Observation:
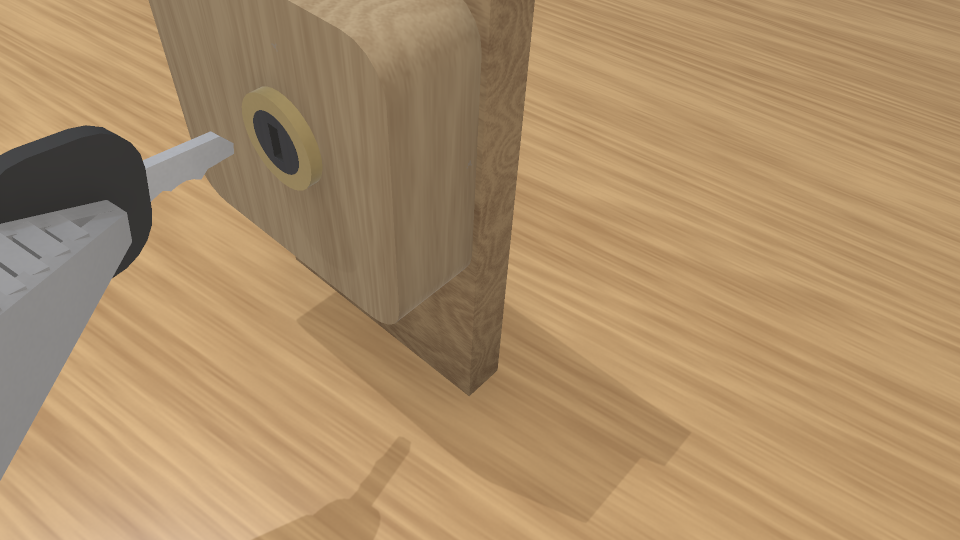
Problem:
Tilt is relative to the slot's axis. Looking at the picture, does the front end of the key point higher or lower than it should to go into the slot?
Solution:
lower

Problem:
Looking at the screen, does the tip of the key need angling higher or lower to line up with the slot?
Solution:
Higher

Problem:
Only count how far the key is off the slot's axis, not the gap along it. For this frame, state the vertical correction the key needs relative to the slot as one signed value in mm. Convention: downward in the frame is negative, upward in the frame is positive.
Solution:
-4 mm

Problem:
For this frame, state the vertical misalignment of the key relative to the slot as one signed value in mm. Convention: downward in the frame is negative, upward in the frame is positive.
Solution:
+4 mm

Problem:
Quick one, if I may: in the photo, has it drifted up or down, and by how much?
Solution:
Up, 4 mm

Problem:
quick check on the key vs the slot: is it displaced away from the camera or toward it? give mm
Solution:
away from the camera, 4 mm

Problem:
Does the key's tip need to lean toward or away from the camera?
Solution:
It needs to lean toward the camera.
